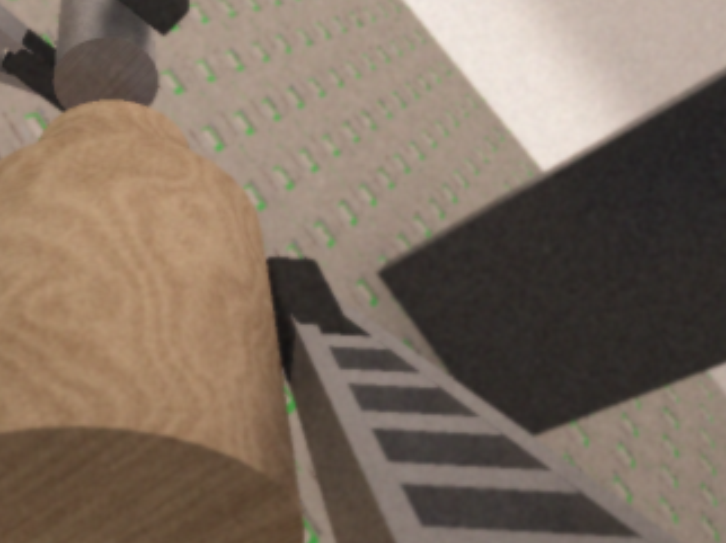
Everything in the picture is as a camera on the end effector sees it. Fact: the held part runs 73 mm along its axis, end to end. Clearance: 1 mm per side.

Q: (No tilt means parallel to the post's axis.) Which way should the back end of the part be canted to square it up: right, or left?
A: It should be canted right.

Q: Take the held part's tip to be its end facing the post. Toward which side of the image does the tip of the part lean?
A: Right

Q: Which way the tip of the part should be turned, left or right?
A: It should be turned to the left.

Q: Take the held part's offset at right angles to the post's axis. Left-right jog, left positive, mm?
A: 1 mm

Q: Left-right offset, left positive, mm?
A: -1 mm

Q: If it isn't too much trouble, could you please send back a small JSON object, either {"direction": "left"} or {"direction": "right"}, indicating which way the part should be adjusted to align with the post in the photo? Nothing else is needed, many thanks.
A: {"direction": "left"}

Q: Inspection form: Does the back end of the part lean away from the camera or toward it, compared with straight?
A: The back end leans 3° away from the camera.
